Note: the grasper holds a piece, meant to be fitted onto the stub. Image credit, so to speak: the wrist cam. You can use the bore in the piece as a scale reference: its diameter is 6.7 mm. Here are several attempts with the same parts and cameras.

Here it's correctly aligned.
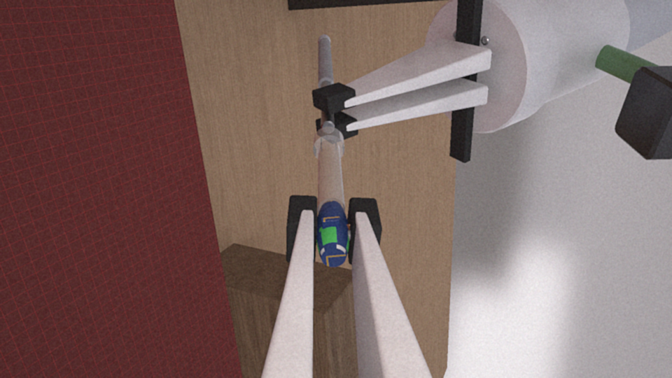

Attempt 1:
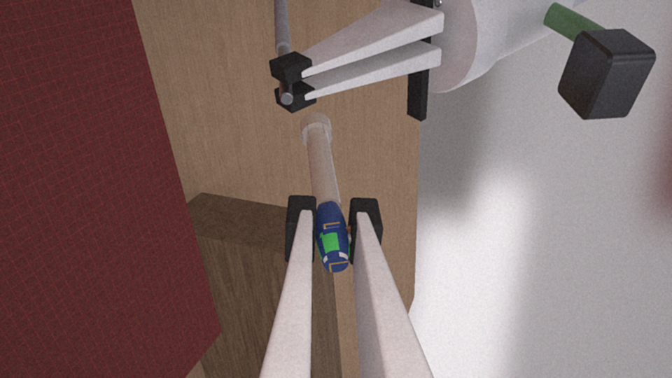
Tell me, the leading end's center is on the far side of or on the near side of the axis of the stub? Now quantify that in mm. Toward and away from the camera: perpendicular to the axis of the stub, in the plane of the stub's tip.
near side, 1.1 mm
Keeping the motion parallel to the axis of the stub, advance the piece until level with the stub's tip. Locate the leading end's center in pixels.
[310, 94]
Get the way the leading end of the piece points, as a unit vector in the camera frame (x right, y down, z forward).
[-0.12, -0.63, 0.77]

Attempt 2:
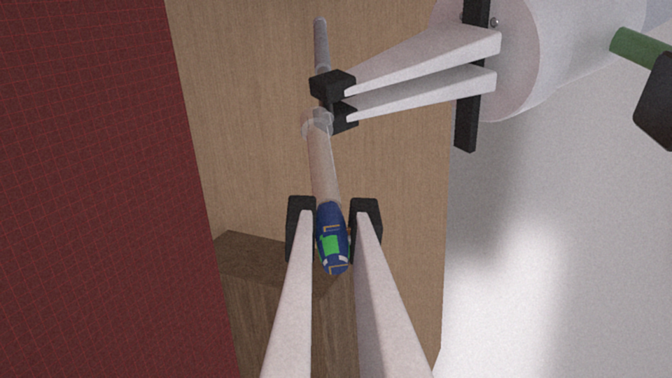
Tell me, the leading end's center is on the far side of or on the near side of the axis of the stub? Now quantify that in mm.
near side, 0.8 mm
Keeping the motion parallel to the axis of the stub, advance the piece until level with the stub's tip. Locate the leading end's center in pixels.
[315, 117]
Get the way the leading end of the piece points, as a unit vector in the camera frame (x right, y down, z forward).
[-0.11, -0.67, 0.73]
